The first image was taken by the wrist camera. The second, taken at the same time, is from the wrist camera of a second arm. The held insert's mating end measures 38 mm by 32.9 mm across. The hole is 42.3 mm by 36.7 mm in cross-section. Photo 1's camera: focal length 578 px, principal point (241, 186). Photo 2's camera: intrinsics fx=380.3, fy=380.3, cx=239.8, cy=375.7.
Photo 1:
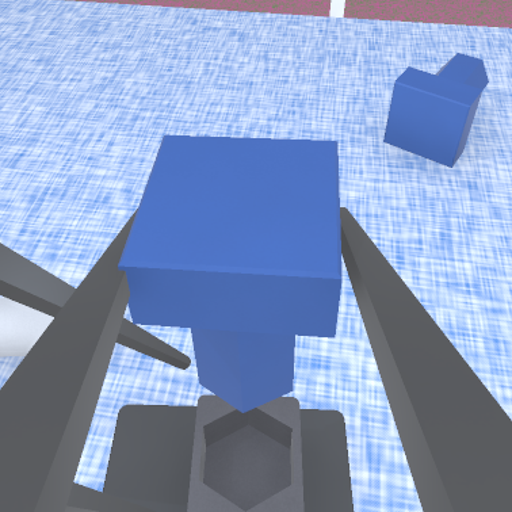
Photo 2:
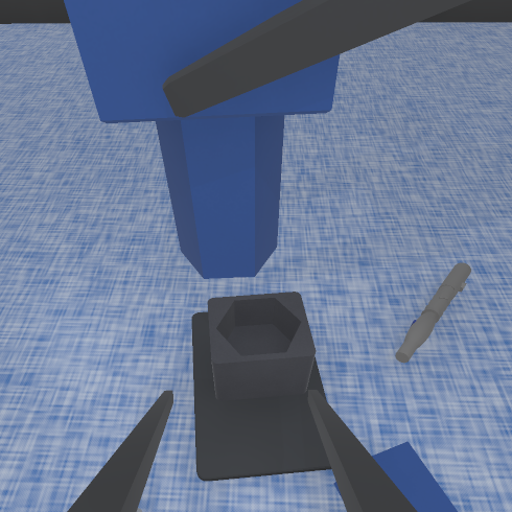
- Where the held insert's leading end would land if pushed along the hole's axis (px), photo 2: (232, 326)
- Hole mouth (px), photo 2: (258, 325)
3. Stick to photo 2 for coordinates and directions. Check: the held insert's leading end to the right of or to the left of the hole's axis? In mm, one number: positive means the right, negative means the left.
-13
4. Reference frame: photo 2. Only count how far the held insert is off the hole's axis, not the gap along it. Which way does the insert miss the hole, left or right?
left
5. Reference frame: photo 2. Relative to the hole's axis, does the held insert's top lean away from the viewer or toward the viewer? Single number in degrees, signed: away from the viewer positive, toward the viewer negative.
-1
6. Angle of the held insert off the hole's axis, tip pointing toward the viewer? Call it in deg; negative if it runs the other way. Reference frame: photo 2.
-1
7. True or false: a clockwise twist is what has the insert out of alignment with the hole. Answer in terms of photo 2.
True
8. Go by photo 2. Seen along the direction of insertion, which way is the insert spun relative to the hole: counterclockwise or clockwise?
It's spun clockwise.
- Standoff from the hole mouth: 45 mm
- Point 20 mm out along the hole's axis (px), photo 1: (246, 430)
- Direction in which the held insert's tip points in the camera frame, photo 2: [0.03, 0.55, 0.83]
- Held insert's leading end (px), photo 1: (248, 363)
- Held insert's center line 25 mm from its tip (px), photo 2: (224, 187)
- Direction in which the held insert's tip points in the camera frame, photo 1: [0.04, 0.75, 0.66]
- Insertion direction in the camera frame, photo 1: [0.01, 0.74, 0.67]
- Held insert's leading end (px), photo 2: (228, 249)
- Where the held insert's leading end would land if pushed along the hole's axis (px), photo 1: (249, 421)
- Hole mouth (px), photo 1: (247, 453)
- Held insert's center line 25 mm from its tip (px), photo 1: (246, 321)
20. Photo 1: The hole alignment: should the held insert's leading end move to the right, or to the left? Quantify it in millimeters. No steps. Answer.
1 mm left
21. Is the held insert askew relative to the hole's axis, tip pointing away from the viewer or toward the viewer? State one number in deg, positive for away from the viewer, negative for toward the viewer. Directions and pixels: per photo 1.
-1
